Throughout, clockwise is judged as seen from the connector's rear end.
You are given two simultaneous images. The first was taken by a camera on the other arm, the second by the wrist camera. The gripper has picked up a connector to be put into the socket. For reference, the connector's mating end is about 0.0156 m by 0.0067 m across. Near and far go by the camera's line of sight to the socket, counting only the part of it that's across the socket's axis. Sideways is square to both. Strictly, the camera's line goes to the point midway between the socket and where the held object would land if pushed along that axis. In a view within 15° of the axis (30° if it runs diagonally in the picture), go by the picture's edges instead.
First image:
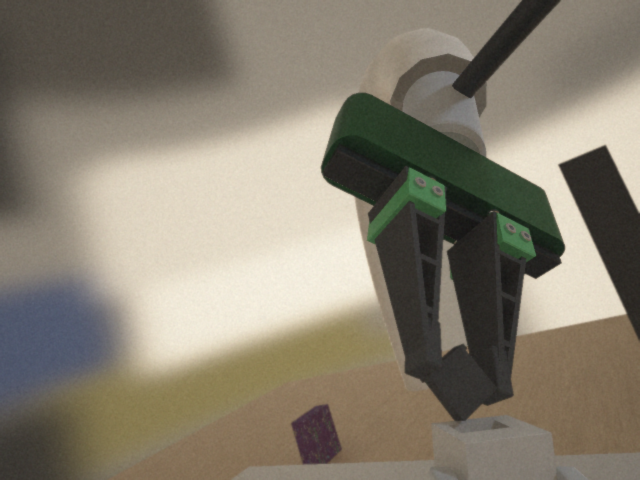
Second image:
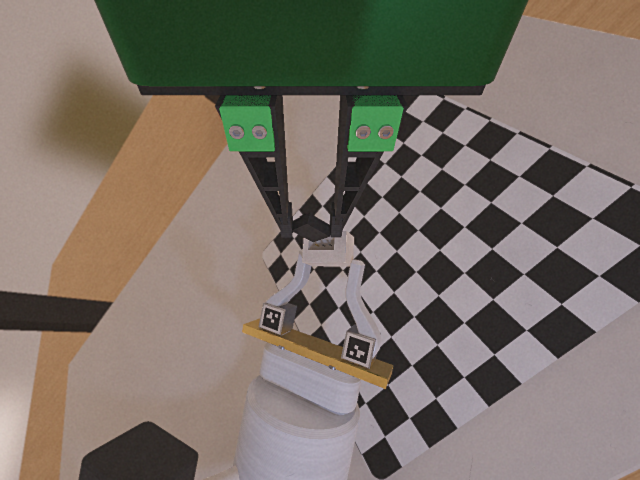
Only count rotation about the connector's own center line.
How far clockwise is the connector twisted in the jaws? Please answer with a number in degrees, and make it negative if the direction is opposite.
21
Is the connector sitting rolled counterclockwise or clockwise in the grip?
clockwise
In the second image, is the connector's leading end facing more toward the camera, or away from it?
away
